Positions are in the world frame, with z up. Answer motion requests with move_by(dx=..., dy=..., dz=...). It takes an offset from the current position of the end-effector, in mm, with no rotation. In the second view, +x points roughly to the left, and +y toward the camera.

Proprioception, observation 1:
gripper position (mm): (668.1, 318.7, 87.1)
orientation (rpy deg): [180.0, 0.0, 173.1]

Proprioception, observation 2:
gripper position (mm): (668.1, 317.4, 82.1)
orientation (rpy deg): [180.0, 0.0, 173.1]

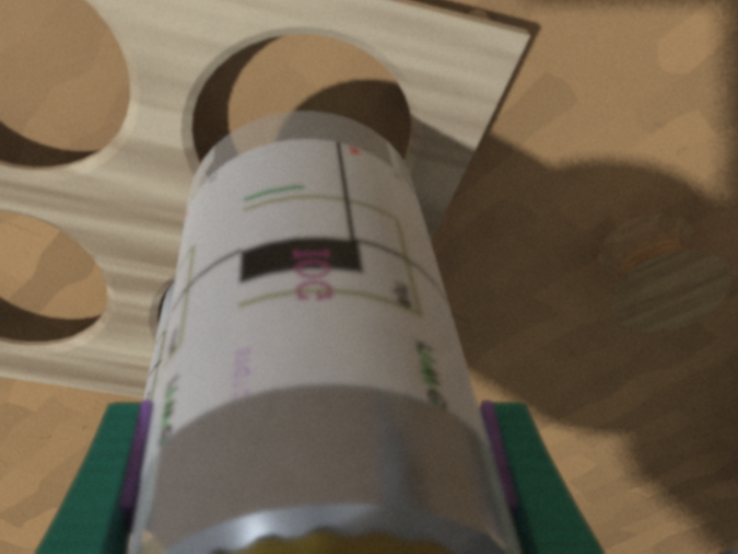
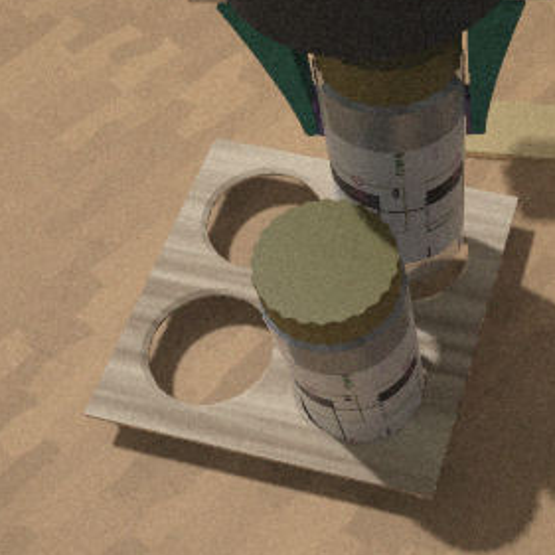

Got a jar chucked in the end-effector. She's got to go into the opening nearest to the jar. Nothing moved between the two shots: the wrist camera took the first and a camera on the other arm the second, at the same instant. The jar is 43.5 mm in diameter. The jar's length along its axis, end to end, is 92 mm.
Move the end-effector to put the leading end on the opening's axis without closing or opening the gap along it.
move_by(dx=-0.5, dy=-5.2, dz=0.0)

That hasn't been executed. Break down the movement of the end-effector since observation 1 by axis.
(0.0, -1.3, -5.0)
